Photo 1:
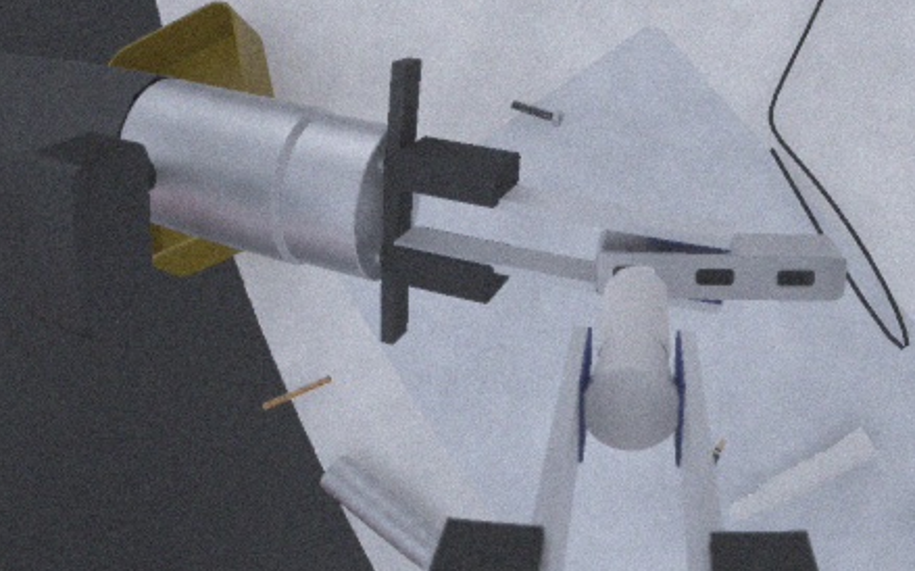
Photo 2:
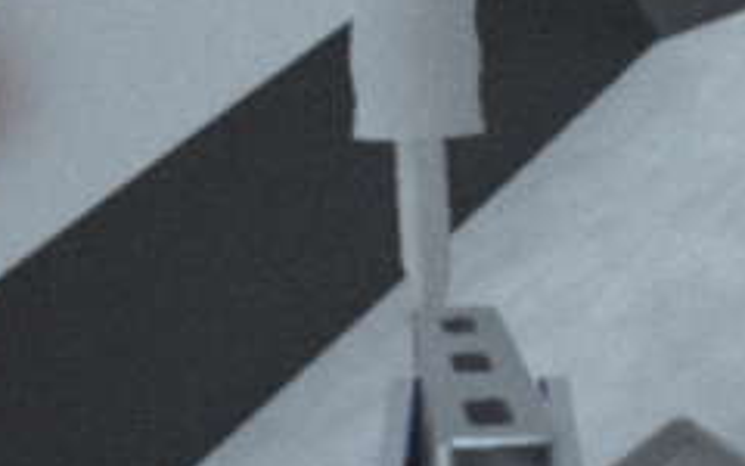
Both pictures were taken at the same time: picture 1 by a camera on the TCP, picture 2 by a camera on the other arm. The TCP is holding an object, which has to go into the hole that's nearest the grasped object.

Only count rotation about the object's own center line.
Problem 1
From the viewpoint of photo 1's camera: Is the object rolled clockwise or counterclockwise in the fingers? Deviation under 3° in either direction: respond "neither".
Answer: counterclockwise
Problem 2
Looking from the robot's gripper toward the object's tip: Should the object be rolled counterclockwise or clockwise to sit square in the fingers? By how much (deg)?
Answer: clockwise, 9°
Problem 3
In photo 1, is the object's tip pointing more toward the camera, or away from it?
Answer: away
